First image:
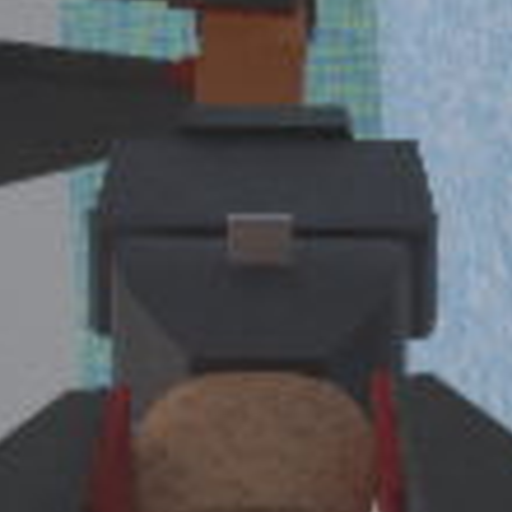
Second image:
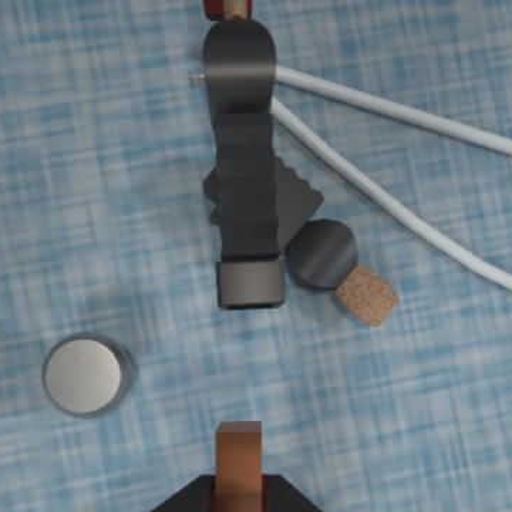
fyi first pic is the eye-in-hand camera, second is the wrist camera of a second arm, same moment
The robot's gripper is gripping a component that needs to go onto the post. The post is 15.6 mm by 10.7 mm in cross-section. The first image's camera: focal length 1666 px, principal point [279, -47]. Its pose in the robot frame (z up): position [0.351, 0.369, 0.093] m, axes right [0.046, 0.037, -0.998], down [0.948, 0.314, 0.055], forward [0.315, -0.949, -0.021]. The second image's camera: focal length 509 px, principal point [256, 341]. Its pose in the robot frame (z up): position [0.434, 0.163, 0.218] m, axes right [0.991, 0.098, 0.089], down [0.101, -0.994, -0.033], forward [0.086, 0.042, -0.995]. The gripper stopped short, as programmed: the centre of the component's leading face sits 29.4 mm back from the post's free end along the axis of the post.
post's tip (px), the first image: [250, 76]
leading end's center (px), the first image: [266, 165]
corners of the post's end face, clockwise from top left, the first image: [198, 38], [306, 43], [302, 114], [195, 109]
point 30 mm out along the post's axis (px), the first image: [245, 144]
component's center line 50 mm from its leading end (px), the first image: [260, 315]
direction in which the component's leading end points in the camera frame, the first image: [0.00, -0.17, 0.99]
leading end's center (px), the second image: [250, 307]
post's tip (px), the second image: [239, 426]
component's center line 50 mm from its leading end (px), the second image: [240, 107]
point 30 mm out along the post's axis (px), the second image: [239, 304]
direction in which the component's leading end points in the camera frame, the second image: [0.05, 1.00, 0.01]
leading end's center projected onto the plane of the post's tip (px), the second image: [251, 424]
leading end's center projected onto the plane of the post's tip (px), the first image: [268, 96]
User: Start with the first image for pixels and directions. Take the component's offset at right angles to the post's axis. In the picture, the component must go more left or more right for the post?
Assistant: More left
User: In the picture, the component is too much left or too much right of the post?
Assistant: Too much right
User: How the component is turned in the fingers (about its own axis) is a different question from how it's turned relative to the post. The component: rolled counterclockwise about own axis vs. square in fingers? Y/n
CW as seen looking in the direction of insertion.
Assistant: no
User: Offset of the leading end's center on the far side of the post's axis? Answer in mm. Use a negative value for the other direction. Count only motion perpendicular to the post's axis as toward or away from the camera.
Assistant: +3
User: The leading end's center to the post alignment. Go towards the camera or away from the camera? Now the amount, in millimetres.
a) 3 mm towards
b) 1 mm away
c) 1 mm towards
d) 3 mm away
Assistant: a
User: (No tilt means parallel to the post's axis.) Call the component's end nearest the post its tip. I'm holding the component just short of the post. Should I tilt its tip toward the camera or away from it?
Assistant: Toward the camera.
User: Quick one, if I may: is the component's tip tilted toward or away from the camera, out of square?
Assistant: Away
